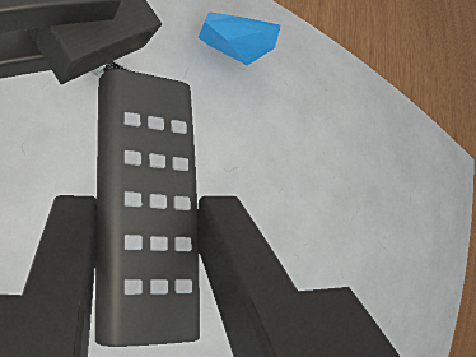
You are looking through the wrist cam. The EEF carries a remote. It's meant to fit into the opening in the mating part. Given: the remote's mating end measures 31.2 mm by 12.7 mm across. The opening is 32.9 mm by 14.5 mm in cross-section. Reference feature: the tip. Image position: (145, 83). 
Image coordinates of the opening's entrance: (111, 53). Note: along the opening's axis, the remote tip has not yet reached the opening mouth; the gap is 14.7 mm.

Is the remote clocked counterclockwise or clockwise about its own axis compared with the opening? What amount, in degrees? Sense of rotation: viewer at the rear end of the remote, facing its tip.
3 degrees clockwise

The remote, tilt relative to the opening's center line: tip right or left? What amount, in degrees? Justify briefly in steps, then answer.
Tip at (145, 83)
50 mm back along its center line: (148, 235)
If it were straight, that would be at (223, 212)
The difference has a component of 71.8 px left
At about 3.18 px/mm, that's 71.8 / 3.18 = 22.6 mm
Its rear end leans asin(22.6 / 50) = 27° that way, so its tip points right
=> 27 degrees right

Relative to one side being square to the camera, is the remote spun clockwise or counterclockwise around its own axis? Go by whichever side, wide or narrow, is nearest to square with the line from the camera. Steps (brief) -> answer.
Across its tip, its midline runs from (102, 75) to (185, 91)
Square to the camera, that would run from (100, 84) to (190, 82)
So it's rolled about 25° clockwise
=> clockwise

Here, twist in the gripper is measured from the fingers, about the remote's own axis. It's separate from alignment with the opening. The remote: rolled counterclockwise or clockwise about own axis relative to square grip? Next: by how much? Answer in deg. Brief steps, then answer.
Across its tip, its midline runs from (102, 75) to (185, 91)
Square in the fingers, that would run from (99, 83) to (190, 84)
So it's rolled about 20° clockwise
=> 20 degrees clockwise

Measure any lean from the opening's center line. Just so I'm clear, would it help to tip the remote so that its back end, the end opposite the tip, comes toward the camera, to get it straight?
No

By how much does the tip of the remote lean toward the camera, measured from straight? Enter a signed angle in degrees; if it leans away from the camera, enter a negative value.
-23°

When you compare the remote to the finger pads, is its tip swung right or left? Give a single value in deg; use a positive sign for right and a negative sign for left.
0

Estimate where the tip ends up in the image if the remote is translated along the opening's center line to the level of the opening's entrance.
(121, 47)
